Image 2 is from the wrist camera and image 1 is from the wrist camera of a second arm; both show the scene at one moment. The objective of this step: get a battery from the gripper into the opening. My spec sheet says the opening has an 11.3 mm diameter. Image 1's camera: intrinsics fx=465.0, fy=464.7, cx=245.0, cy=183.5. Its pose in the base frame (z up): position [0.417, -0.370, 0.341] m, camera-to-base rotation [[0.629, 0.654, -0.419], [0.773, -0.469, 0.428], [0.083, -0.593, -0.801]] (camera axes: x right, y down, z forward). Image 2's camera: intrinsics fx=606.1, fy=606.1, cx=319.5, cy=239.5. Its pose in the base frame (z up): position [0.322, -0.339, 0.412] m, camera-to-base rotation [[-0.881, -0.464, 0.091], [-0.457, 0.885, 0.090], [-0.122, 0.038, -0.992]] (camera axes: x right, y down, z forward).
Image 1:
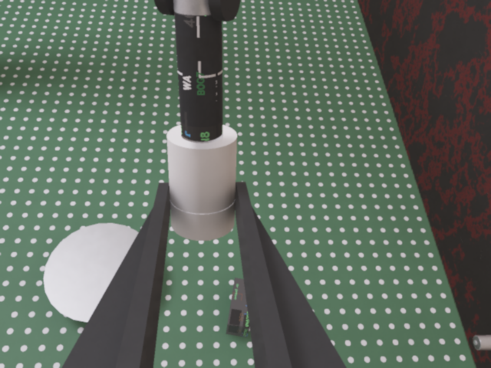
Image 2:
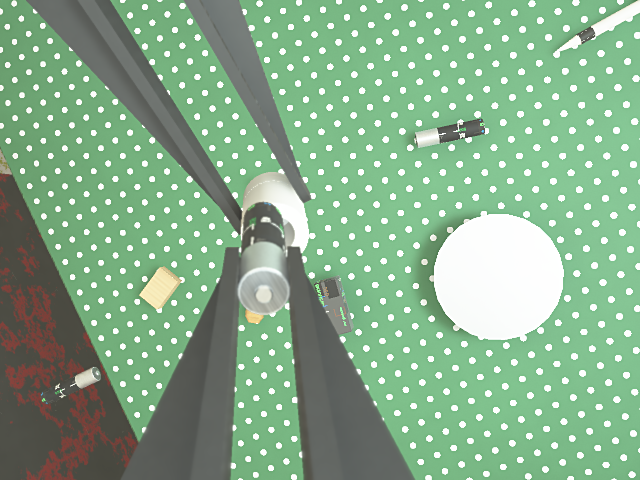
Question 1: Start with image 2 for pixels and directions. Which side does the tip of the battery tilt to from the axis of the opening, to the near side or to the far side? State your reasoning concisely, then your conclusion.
If it were straight, the battery would be seen about 22° from end-on
It's seen about 19° from end-on
Its back end leans 22 - 19 = 3° to the near side, so its tip points to the far side
Answer: Far side

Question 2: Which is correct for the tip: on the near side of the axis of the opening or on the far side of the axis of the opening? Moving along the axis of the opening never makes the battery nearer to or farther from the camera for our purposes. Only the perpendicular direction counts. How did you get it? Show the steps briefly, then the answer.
Image 2: tip at x=263, y=220, opening at x=274, y=235
Image 1: tip at x=202, y=133, opening at x=202, y=134
Let g be the gap along the axis, d the offset away from image 2's camera, and s the offset to the right in image 2
s ≈ -3.0 mm
In image 2 it looks -4.2 mm out along the axis: 0.4 g + 0.92 d + 0.02 s = -4.2
In image 1 it looks 0.3 mm out along the axis: 0.92 g + 0.34 d + 0.17 s = 0.3
Solving: g = 3.0 mm, d = -5.8 mm
Answer: Near side
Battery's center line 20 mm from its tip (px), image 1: x=199, y=54
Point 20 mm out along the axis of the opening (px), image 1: x=201, y=59
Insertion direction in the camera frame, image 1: [-0.04, 0.88, 0.48]
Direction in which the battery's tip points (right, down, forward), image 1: [-0.02, 0.85, 0.52]
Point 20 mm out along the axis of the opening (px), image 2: x=276, y=267
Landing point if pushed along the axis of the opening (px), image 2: x=263, y=215
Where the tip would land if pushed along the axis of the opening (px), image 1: x=202, y=144
